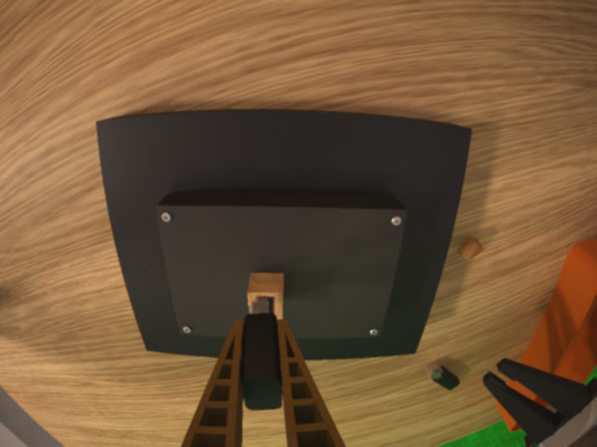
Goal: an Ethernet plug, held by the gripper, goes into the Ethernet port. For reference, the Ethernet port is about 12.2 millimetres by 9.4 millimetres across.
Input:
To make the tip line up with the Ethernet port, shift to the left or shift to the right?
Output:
Right
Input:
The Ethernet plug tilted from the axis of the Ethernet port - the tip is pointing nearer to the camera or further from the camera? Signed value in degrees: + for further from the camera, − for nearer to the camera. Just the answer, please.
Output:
+4
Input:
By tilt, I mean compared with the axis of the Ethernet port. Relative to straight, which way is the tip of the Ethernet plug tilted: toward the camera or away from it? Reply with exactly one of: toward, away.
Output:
away
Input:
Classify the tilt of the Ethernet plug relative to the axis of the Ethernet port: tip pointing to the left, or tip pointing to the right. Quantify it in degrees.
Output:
3 degrees left
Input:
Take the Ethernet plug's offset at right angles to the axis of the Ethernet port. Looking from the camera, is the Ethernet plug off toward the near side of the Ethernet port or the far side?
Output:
Near side
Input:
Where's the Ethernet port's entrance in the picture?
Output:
(265,307)
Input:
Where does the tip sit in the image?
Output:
(261,308)
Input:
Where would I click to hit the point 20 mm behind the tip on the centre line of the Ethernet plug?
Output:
(261,337)
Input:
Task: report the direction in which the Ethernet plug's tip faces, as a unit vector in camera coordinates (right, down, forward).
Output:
[-0.10, -0.34, 0.93]
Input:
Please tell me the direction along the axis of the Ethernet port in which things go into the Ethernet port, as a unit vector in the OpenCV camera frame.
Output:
[-0.04, -0.40, 0.91]
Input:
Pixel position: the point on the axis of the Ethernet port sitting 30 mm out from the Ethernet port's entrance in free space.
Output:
(262,353)
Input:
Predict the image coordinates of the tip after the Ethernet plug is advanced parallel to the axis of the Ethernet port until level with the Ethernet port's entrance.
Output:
(262,299)
